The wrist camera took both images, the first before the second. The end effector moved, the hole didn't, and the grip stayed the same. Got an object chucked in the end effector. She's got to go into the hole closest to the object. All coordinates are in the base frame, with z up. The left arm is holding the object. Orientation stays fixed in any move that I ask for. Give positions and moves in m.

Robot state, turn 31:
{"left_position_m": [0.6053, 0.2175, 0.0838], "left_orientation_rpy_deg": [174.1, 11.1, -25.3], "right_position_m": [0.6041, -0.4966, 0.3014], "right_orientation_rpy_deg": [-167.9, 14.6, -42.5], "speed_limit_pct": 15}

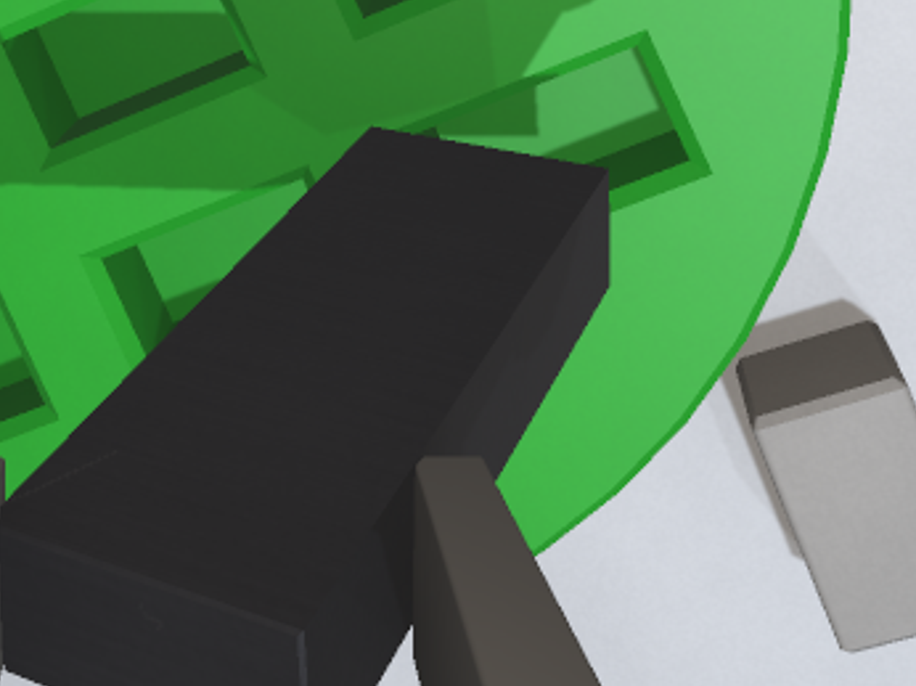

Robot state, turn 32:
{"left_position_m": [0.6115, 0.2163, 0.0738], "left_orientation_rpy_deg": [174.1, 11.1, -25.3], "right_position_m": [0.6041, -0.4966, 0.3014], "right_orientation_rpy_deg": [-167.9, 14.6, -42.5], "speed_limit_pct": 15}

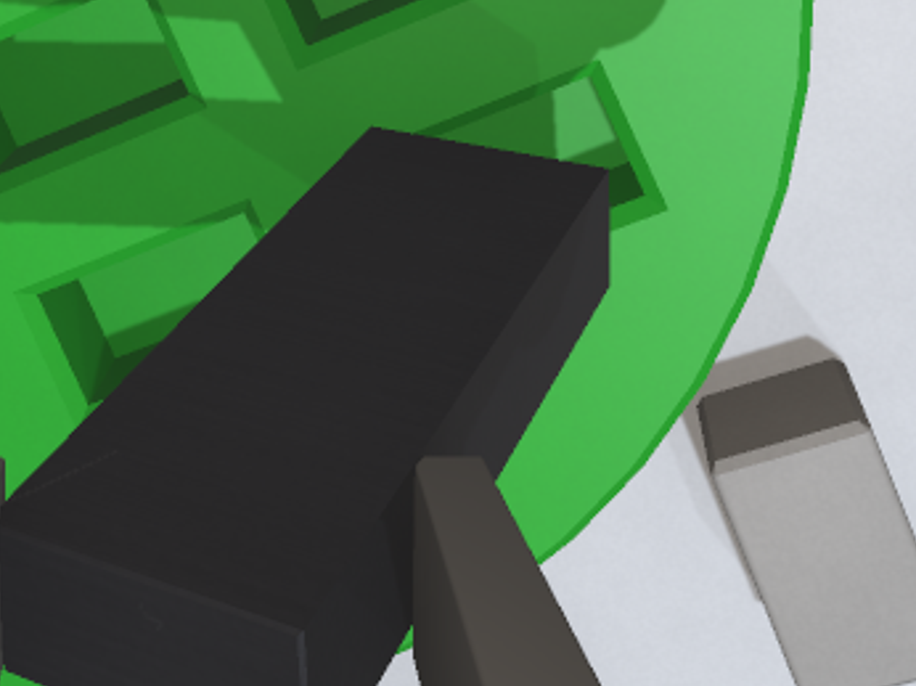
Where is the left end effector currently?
[0.6115, 0.2163, 0.0738]

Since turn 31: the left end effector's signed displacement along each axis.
[0.0062, -0.0012, -0.0100]
